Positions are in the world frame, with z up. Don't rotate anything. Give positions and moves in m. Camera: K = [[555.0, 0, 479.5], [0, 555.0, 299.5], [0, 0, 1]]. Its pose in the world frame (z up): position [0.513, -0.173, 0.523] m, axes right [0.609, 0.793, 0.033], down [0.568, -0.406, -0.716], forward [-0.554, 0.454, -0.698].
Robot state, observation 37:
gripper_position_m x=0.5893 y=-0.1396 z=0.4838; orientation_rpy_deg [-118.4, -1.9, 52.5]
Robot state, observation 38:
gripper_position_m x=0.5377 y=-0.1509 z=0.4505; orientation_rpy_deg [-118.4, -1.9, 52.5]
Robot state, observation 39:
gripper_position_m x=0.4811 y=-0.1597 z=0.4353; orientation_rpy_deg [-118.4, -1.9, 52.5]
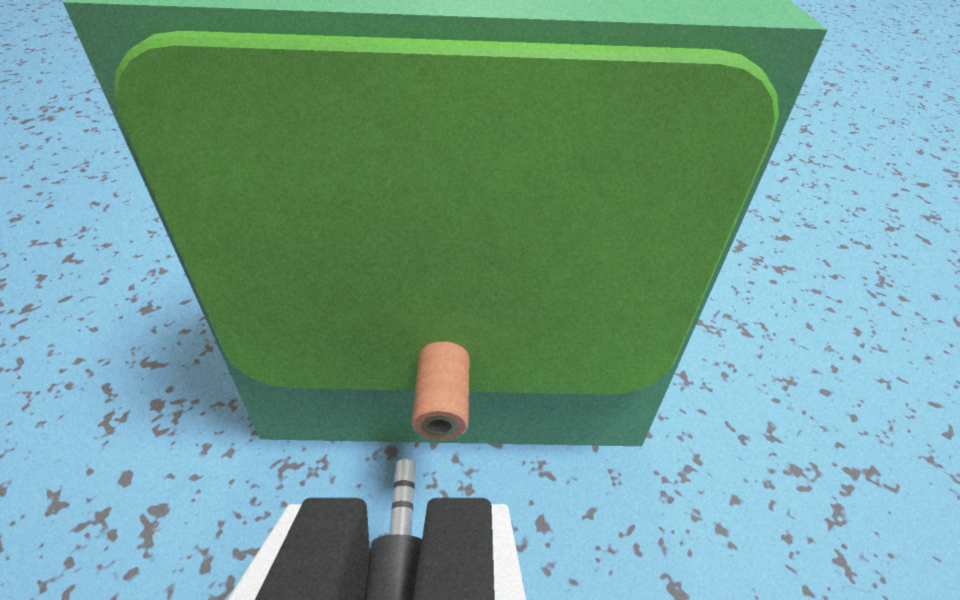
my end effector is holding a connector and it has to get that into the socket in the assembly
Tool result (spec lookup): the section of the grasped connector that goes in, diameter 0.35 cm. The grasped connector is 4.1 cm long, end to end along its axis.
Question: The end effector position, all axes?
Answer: x=0.4811 y=-0.1597 z=0.4353

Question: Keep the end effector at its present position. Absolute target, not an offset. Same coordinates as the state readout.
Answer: x=0.4811 y=-0.1597 z=0.4353

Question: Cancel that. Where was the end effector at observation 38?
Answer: x=0.5377 y=-0.1509 z=0.4505
